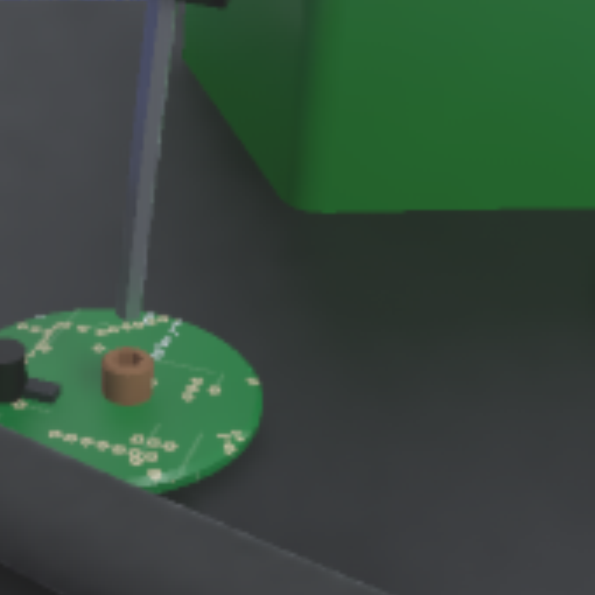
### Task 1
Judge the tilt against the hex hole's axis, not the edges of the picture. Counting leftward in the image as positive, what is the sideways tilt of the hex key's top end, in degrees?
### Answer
-4°
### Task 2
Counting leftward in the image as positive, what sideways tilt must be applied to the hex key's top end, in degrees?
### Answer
4°
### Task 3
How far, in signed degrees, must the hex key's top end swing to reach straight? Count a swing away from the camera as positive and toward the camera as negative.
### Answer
+9°
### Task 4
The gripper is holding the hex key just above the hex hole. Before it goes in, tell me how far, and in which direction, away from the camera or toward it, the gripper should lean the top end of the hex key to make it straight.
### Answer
9 degrees, away from the camera
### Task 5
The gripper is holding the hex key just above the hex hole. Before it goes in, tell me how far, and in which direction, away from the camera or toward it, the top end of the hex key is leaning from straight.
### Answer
9 degrees, toward the camera
